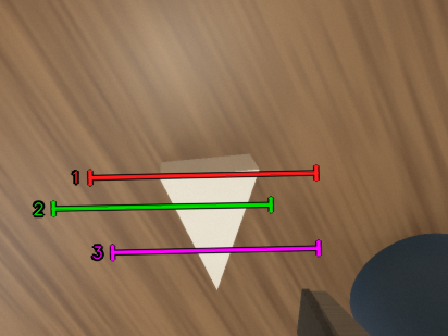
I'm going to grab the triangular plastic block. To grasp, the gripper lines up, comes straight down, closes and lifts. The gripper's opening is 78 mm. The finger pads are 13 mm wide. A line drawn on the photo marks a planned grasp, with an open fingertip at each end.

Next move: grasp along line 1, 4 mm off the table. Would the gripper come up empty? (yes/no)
no
